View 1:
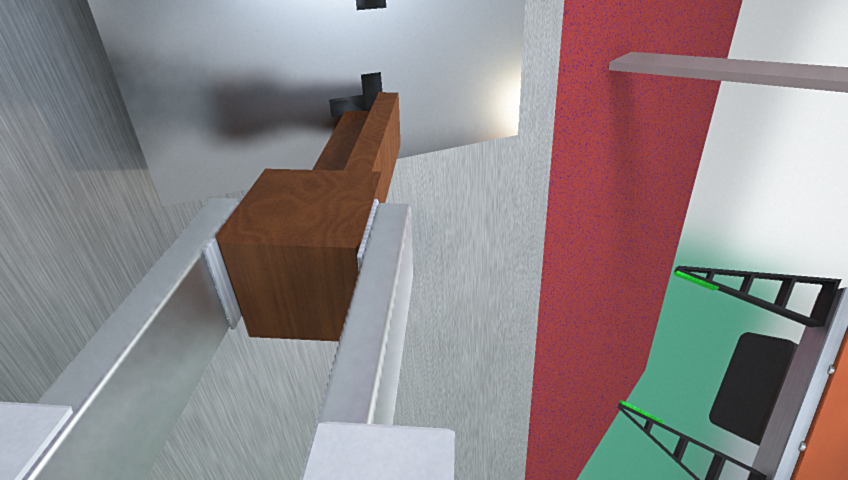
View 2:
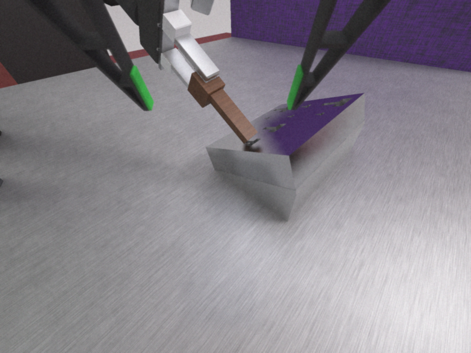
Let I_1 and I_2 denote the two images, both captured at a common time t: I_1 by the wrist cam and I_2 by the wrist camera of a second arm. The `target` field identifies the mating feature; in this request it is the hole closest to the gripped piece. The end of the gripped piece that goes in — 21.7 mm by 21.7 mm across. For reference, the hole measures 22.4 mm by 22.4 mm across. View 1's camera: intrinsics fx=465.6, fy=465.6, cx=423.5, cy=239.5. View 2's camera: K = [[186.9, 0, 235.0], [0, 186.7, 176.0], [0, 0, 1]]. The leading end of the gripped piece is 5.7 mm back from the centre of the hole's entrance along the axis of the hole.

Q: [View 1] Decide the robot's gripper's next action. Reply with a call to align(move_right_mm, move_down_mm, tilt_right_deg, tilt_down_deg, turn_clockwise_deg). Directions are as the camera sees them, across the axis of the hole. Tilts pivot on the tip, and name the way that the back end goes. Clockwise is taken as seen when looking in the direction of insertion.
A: align(-4.3, -5.0, 29, -7, -1)
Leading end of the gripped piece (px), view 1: [372, 118]
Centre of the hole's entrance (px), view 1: [357, 104]
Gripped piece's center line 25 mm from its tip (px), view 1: [361, 145]
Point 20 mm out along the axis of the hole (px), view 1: [373, 115]
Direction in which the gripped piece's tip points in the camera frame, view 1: [0.07, -0.59, 0.81]
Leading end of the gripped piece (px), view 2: [248, 139]
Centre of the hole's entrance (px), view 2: [250, 141]
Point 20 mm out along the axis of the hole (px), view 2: [246, 128]
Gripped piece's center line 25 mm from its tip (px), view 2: [237, 125]
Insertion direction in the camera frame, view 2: [0.30, 0.84, 0.46]
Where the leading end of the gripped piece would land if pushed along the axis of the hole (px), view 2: [250, 143]
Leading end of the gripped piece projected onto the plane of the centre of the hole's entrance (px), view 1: [368, 115]
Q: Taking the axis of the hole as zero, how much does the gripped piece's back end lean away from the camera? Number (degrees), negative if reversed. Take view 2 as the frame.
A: 19
